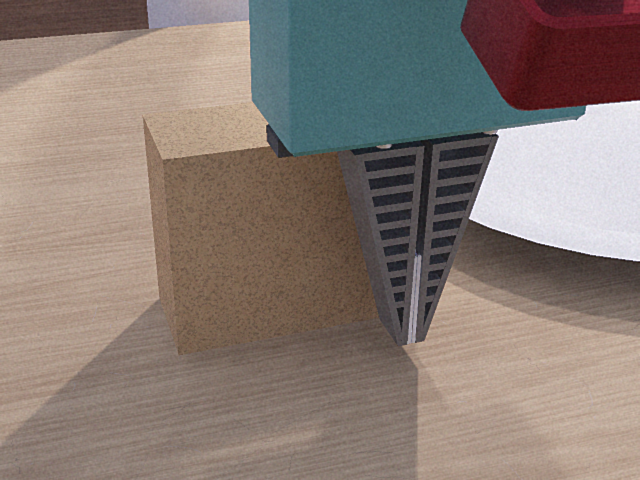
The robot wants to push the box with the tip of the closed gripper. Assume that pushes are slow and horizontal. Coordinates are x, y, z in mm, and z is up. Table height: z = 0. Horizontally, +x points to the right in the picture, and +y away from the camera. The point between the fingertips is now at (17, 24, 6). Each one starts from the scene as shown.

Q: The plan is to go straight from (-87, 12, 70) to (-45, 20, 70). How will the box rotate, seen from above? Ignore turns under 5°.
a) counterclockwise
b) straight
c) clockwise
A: a

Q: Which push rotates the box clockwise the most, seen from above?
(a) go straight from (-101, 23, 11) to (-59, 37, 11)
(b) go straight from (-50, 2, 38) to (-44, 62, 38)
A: (b)
